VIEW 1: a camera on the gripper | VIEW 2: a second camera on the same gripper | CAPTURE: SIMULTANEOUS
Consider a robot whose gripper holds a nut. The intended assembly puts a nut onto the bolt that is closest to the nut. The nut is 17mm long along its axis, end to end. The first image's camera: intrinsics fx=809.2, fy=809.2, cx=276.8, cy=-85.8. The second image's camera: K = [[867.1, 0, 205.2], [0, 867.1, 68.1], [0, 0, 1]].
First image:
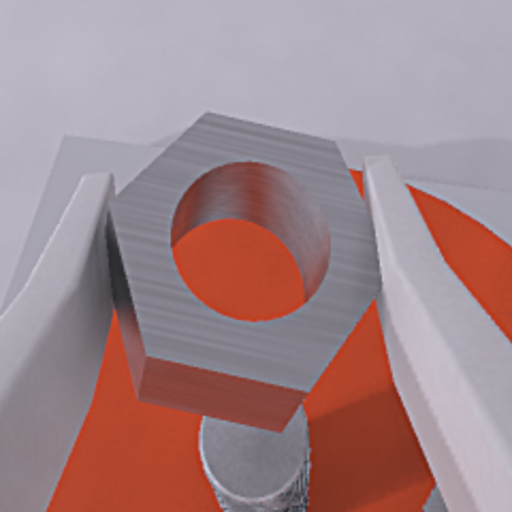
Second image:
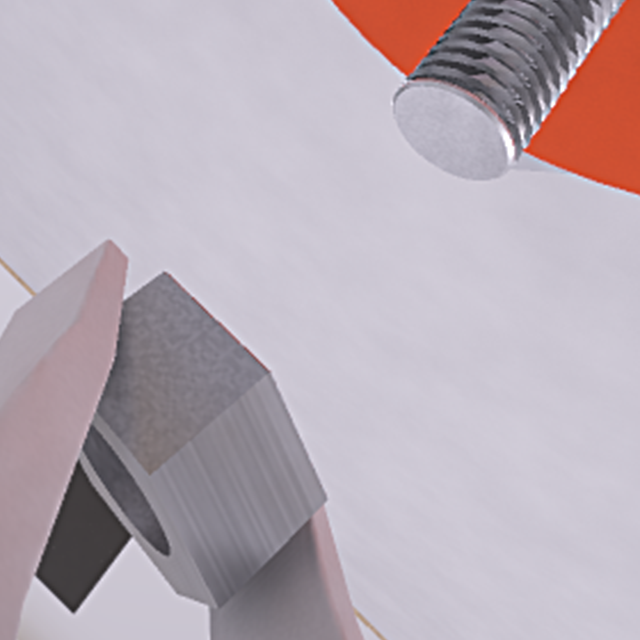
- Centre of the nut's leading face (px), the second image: (222, 389)
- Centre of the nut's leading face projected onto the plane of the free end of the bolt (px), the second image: (411, 143)
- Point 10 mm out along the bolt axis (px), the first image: (251, 421)
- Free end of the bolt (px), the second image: (448, 134)
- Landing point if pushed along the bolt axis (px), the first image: (249, 380)
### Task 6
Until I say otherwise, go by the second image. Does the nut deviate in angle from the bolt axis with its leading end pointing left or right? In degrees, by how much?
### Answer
Right, 12°
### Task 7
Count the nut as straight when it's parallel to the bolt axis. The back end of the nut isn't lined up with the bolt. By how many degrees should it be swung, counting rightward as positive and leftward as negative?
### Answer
+12°
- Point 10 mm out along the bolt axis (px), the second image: (413, 181)
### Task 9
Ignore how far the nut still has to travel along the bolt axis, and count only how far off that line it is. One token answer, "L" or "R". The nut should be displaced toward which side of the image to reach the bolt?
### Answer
R
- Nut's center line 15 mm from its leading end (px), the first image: (249, 242)
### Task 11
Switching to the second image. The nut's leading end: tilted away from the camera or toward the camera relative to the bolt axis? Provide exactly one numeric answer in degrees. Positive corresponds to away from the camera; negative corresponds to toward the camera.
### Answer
4
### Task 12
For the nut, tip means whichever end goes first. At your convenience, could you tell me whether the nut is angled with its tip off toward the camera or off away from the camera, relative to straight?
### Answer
Away
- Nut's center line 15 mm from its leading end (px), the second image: (129, 468)
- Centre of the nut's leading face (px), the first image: (232, 289)
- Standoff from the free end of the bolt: 47 mm
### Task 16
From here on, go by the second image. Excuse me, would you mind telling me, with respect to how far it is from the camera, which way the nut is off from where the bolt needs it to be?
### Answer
Too far from the camera
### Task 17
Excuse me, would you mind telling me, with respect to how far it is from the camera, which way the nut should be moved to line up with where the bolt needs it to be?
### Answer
Nearer the camera
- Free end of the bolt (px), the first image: (253, 434)
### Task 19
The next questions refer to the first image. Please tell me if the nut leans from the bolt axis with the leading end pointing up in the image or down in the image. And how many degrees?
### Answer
Down, 3°
